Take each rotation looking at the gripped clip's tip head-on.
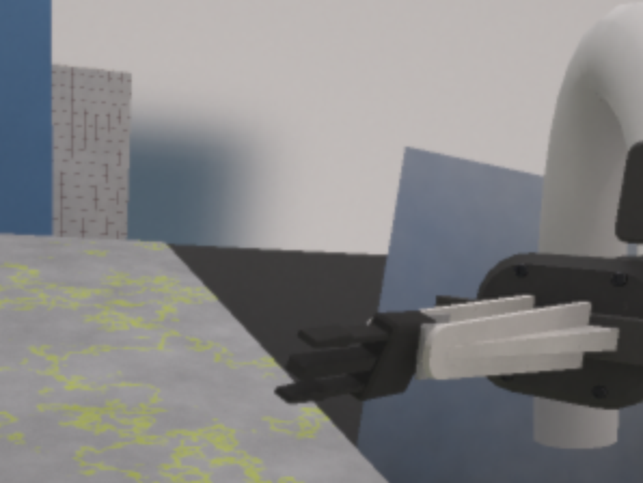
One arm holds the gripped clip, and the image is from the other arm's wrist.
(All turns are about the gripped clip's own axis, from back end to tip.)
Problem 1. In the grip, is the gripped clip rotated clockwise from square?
Yes
